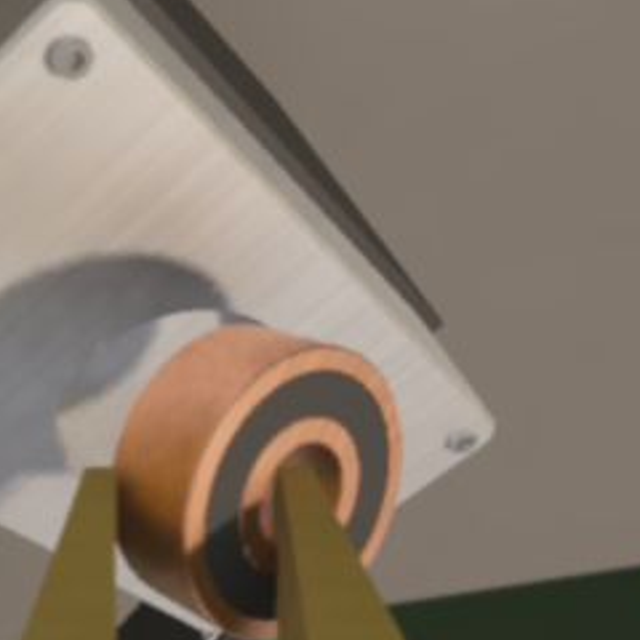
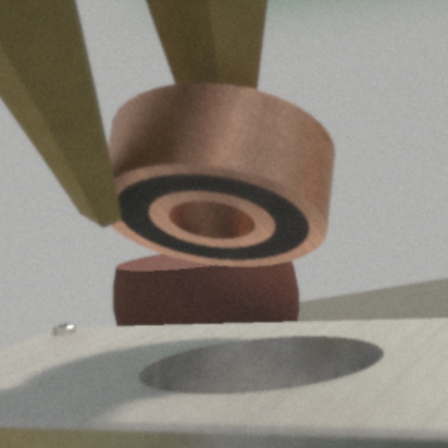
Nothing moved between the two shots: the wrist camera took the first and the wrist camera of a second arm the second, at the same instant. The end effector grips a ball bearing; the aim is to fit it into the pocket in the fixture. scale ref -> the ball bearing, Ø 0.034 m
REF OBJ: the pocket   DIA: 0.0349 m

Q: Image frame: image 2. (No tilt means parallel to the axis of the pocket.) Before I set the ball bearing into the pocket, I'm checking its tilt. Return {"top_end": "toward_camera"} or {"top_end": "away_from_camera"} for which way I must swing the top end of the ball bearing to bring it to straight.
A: {"top_end": "toward_camera"}
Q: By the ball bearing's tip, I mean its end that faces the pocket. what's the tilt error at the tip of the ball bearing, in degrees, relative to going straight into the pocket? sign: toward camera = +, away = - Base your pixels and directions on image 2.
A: +29.7°
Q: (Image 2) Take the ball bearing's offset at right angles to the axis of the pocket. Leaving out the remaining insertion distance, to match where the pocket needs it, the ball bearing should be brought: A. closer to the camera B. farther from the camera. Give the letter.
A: A
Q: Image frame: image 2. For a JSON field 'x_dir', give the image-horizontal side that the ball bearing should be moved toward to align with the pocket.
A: right
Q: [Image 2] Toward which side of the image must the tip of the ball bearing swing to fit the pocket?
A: Right
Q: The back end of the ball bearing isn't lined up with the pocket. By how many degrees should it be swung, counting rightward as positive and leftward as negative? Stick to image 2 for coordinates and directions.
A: -12.7°
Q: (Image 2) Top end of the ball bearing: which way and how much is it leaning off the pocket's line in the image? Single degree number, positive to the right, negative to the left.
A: 12.7°
